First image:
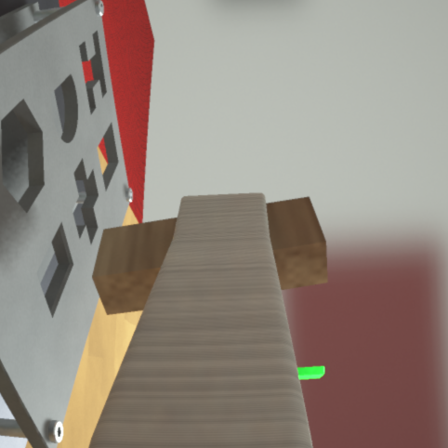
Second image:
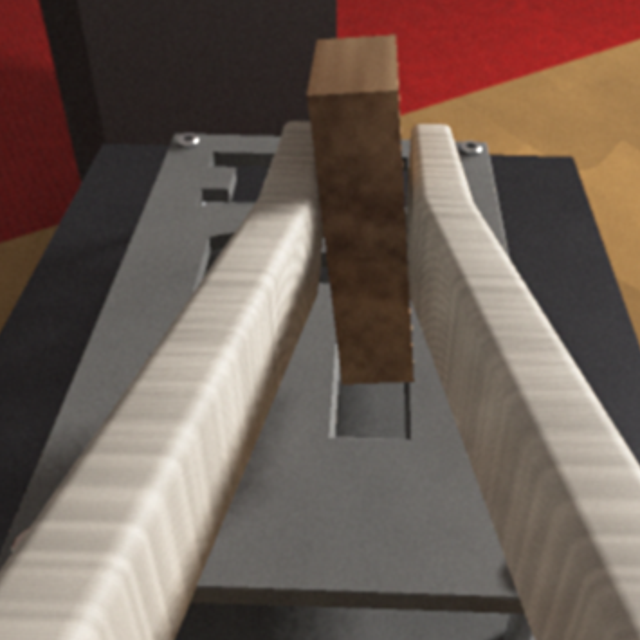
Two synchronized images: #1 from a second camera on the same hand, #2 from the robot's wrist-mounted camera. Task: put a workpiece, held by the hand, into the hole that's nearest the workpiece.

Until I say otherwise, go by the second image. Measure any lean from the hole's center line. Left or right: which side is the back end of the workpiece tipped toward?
Left
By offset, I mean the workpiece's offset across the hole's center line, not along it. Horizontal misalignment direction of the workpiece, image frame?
right
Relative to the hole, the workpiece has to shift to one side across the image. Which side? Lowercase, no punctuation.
left
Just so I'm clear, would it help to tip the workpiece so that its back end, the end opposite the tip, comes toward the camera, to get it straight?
Yes
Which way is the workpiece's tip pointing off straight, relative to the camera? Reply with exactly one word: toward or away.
toward
